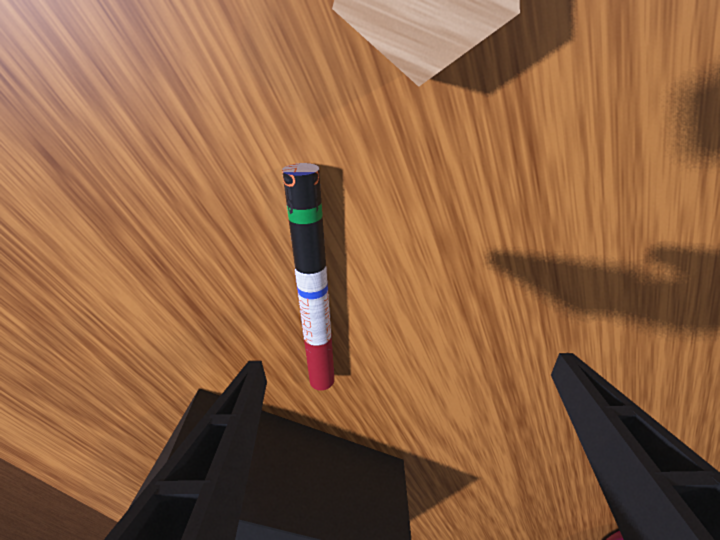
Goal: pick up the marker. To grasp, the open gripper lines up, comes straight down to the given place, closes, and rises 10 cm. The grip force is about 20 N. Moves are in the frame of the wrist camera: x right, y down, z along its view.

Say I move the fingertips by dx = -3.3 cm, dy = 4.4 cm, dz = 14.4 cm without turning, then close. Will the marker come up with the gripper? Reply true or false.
true

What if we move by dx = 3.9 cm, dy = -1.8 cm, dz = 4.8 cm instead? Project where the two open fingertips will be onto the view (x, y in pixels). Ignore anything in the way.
(397, 291) and (590, 285)

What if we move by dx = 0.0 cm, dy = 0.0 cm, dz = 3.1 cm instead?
(287, 346) and (506, 340)
